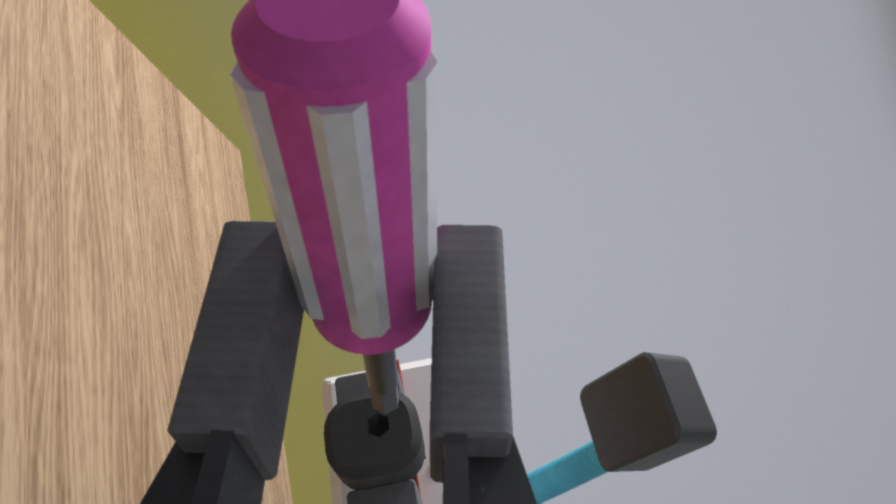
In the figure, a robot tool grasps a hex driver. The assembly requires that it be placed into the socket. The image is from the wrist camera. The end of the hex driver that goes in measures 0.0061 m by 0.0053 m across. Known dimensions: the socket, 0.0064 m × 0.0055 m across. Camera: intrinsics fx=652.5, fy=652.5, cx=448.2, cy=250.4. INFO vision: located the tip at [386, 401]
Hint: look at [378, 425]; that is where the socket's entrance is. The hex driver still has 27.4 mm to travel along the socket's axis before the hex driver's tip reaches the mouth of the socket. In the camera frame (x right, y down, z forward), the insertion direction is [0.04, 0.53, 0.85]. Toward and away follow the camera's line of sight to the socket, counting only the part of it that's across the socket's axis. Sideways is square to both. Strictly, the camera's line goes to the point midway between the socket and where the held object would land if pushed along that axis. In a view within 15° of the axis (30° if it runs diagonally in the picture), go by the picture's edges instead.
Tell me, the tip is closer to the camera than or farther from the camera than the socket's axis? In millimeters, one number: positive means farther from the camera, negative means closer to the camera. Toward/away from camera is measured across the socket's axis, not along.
-5

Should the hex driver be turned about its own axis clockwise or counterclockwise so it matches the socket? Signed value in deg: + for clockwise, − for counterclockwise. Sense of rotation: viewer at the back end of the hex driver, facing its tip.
-11

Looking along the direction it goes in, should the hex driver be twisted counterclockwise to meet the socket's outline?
Yes.

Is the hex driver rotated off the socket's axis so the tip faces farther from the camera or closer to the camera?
closer

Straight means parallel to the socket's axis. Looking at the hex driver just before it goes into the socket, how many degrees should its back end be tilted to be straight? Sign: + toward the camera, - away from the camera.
+3°

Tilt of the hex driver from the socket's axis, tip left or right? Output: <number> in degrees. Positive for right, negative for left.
-5

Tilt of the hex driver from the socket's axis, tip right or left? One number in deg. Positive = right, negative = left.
-5
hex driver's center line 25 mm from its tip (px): [377, 344]
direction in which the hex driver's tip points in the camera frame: [-0.02, 0.60, 0.80]
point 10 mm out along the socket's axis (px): [372, 412]
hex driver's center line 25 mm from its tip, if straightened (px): [369, 356]
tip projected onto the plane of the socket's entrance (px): [398, 438]
